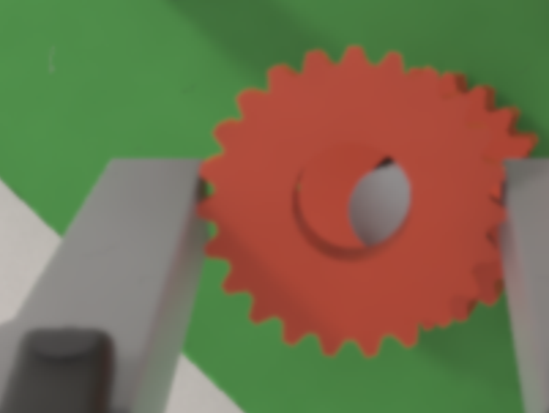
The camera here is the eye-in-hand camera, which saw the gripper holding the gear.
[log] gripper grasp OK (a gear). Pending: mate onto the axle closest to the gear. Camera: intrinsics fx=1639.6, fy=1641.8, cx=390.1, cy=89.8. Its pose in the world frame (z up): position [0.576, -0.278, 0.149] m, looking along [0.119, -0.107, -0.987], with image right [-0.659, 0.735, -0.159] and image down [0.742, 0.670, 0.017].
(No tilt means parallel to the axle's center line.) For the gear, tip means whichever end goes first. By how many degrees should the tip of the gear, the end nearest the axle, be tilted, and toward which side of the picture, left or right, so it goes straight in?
9° to the right
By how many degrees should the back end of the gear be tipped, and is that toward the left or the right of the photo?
9°, toward the left.
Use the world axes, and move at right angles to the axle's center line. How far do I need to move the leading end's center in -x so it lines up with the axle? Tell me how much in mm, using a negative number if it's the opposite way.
0.4
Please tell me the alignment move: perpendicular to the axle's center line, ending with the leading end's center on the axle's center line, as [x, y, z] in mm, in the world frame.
[-0.4, 3.8, 0.0]
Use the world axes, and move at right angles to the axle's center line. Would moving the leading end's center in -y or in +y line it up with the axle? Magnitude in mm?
+y, 3.8 mm
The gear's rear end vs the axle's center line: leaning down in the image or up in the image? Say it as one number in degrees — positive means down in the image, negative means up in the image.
0
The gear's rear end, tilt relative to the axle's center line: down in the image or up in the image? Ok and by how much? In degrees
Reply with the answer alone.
0°
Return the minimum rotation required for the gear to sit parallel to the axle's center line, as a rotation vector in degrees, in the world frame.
[7, 6, 0]
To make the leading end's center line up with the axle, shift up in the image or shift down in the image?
Down
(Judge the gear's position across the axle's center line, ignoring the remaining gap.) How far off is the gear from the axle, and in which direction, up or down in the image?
2.2 mm up
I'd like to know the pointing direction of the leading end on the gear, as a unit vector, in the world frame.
[0.10, -0.12, -0.99]
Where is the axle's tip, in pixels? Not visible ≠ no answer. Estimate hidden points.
(391, 211)
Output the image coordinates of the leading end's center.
(354, 192)
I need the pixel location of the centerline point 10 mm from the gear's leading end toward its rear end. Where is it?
(352, 201)
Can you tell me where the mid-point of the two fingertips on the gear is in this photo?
(354, 202)
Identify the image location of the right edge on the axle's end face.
(434, 212)
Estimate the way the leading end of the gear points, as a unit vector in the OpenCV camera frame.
[0.00, -0.02, 1.00]
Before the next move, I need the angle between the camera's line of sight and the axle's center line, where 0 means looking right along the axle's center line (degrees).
11°
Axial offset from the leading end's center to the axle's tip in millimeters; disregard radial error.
Can't tell exactly when looking along the axis: probably 0 to 11 mm. A side view would settle it.
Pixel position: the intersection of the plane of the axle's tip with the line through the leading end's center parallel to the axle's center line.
(361, 189)
